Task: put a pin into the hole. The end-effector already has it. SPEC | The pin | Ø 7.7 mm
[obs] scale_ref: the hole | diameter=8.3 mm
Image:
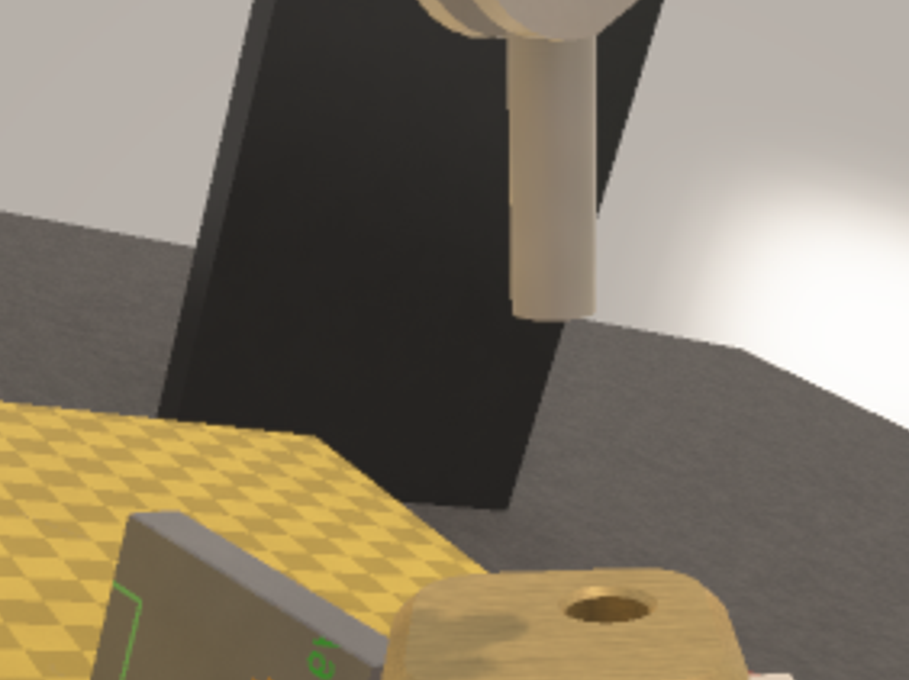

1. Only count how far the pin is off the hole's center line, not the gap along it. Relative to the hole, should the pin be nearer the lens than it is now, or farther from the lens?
Farther
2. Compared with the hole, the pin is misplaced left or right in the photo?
Left
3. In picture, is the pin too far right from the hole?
No
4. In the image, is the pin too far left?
Yes
